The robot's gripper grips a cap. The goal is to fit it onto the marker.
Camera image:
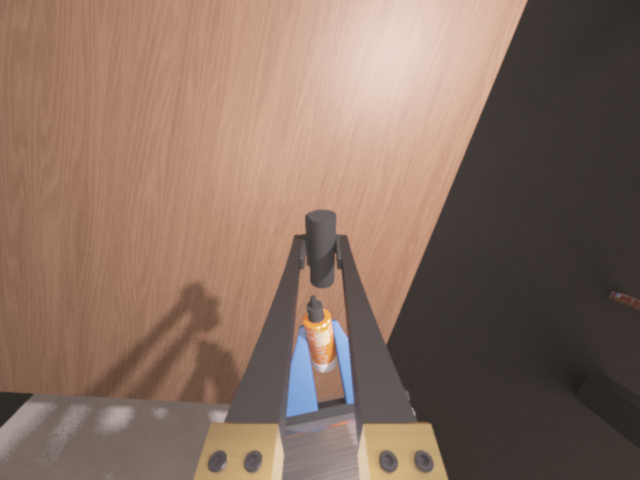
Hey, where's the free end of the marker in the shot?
(312, 296)
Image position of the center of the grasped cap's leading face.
(322, 280)
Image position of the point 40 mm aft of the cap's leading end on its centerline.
(322, 225)
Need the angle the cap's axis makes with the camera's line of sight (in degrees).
49°
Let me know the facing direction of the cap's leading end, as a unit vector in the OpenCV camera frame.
[0.00, 0.84, 0.55]
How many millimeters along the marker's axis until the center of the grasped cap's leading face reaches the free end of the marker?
4.6 mm
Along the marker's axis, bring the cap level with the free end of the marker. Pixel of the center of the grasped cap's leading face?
(323, 286)
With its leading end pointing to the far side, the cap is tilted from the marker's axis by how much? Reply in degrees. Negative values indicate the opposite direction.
+4
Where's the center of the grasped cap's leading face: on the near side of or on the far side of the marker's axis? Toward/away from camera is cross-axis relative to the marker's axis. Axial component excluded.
Far side
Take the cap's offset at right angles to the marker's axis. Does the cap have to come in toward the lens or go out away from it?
in
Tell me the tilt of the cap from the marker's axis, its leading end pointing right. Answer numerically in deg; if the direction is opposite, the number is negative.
-7
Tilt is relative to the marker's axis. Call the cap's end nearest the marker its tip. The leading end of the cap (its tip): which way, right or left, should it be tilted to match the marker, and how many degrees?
Right, 7°
